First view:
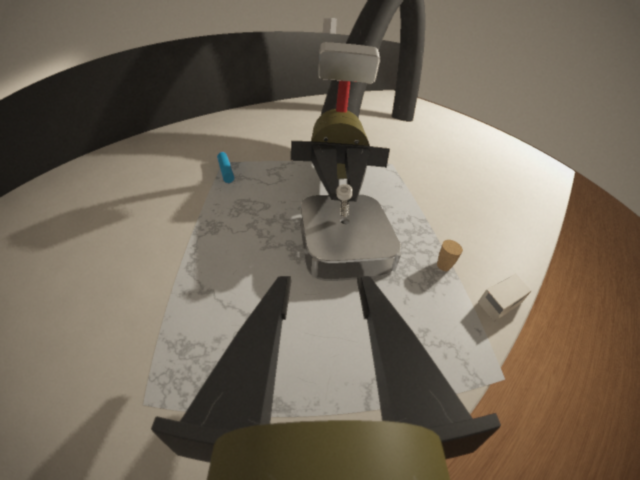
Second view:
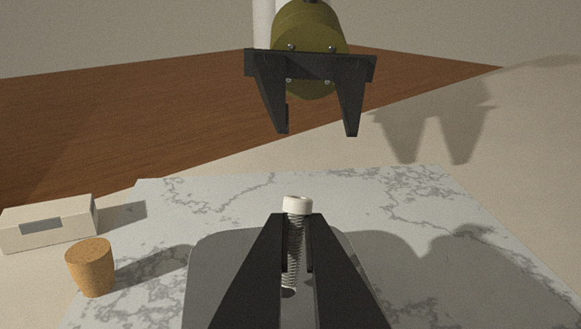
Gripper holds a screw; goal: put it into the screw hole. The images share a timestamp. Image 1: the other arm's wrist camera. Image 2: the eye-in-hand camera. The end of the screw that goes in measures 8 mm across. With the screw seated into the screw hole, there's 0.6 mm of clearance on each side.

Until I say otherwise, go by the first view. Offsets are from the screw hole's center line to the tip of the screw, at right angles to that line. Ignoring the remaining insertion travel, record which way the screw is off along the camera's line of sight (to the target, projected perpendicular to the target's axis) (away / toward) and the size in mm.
Away, 3.0 mm
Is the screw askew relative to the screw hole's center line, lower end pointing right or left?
Right
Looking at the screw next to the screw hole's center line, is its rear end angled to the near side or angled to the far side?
Near side
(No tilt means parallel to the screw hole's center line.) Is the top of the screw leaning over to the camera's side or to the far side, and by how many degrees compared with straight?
To the camera's side, 24 degrees.
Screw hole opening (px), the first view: [345, 221]
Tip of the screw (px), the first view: [344, 213]
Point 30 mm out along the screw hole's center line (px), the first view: [348, 193]
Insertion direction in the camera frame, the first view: [-0.06, 0.75, 0.66]
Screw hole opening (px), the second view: [285, 290]
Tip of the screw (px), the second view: [288, 284]
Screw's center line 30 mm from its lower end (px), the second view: [296, 214]
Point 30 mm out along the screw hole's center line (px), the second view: [285, 234]
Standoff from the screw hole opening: 6.3 mm
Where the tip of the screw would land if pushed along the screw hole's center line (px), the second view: [288, 295]
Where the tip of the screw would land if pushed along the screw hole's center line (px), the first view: [343, 219]
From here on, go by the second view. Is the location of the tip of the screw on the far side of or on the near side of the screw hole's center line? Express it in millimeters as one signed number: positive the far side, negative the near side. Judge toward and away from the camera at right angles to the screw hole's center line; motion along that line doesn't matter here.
-3.1
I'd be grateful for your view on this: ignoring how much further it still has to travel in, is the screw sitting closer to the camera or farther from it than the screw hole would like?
closer
